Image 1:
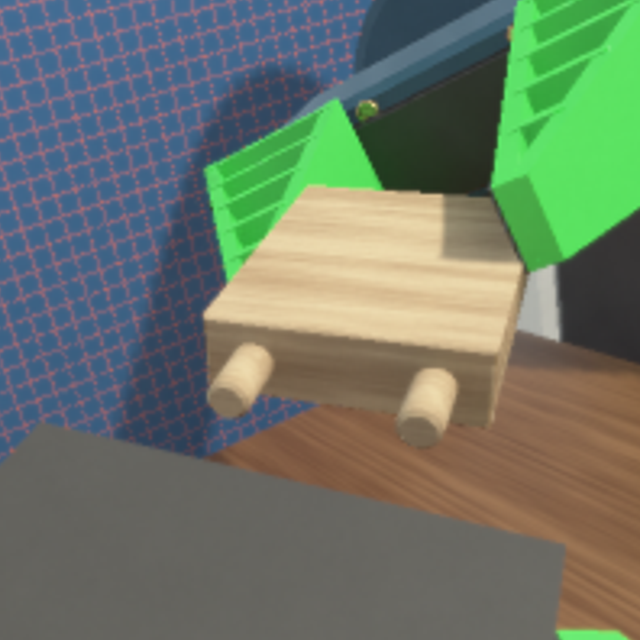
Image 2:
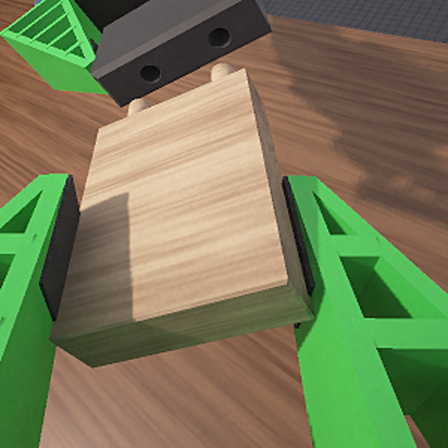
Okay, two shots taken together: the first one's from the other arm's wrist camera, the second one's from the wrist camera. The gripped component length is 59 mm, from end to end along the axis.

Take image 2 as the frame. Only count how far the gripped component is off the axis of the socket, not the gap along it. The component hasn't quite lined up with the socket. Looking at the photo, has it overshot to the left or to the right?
It has overshot to the left.
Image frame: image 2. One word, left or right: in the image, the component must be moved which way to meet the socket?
right
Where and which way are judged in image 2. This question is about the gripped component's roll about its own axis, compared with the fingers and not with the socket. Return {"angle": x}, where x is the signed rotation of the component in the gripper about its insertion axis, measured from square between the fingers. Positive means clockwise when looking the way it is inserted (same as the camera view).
{"angle": -28}
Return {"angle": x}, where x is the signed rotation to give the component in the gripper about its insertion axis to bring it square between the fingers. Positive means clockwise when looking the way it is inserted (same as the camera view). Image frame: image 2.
{"angle": 28}
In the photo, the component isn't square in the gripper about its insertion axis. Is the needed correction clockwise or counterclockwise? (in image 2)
Clockwise
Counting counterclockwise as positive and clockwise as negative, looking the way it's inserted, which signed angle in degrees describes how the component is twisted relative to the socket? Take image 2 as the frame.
-4°
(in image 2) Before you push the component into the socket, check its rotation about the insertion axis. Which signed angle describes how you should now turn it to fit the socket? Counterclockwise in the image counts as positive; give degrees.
+4°
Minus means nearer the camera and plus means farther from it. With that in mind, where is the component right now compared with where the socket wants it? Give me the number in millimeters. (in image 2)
-1.9 mm
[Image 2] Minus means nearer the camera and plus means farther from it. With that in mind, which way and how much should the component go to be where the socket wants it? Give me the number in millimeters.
+1.9 mm
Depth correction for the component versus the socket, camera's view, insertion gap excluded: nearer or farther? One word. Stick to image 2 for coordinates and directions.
farther
